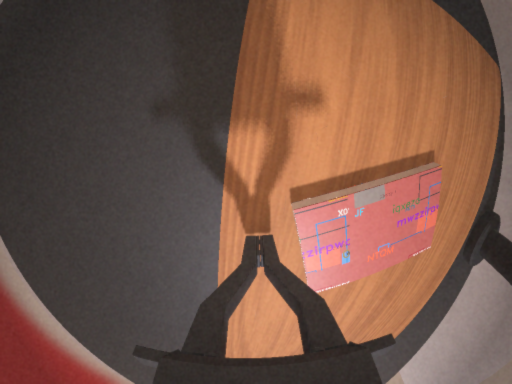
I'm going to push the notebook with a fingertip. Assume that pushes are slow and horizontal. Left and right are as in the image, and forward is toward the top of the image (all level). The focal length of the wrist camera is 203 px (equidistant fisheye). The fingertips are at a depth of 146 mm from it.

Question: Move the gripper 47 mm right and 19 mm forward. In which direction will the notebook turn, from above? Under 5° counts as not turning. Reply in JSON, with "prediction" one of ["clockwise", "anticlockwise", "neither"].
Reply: {"prediction": "clockwise"}
